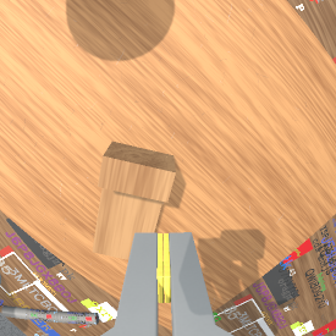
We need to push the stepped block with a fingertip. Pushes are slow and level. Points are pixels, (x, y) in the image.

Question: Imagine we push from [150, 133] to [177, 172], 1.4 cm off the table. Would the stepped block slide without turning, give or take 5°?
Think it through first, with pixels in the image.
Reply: In the image, it goes mostly down.
The center of mass is at [132, 194].
The push's line passes right of the center of mass.
Pushing down, right of the center of mass, turns it clockwise.
Answer: No.
